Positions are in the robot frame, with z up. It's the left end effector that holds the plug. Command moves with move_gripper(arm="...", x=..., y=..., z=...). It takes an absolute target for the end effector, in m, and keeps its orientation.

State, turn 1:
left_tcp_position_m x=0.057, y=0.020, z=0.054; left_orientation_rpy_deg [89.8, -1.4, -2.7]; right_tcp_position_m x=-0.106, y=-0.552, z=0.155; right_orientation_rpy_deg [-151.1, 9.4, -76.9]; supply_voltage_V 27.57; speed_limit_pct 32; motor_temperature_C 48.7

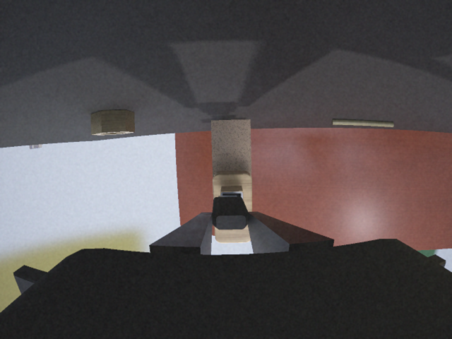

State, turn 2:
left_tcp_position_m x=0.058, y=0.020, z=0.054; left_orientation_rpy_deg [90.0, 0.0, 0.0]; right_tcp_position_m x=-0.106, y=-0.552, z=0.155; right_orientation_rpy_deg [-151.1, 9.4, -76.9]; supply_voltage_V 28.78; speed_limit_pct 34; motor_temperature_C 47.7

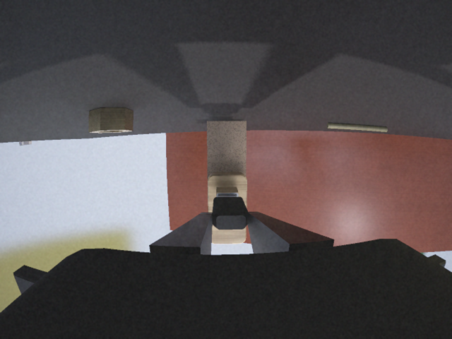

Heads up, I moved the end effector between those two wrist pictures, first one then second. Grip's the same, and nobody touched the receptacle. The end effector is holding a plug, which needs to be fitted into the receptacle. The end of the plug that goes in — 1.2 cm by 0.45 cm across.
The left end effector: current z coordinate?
0.054
